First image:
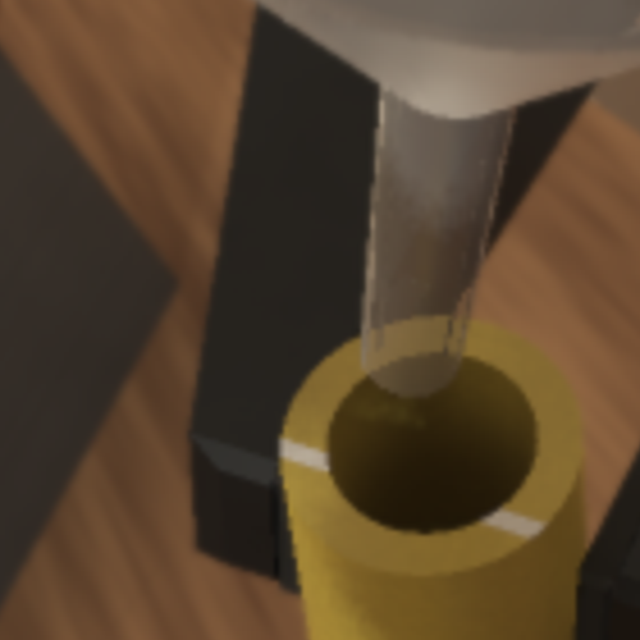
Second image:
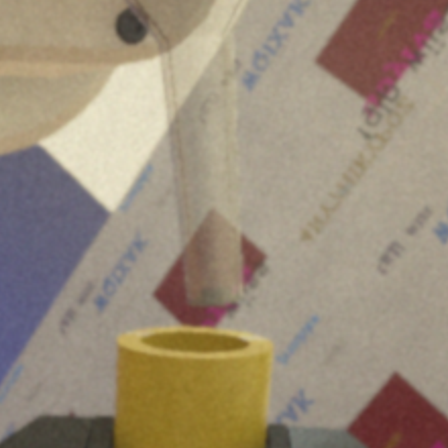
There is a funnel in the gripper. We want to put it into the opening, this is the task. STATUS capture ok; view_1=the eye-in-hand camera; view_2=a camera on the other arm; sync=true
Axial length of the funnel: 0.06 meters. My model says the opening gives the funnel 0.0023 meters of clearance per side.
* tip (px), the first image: [410, 353]
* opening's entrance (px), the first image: [432, 440]
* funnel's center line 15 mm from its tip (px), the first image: [437, 177]
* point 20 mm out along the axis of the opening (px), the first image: [408, 207]
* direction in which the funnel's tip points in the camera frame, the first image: [-0.15, 0.73, 0.67]
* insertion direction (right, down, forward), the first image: [0.00, 0.74, 0.67]
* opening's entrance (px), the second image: [194, 341]
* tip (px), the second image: [215, 299]
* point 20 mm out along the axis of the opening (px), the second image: [207, 134]
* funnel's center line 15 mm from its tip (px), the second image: [203, 140]
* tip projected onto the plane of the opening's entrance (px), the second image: [212, 345]
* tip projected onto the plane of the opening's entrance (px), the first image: [416, 403]
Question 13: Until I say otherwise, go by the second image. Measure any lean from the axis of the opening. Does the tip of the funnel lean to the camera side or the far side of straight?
It leans to the far side, by 3°.
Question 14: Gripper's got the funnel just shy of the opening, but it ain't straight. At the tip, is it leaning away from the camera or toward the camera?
Away
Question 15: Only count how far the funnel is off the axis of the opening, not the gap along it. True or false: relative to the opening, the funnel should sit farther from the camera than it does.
True
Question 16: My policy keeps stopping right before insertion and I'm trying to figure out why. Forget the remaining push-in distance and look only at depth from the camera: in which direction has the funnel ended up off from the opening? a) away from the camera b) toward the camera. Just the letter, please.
b
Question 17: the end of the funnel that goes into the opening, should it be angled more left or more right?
left
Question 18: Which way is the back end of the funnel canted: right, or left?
It's canted left.
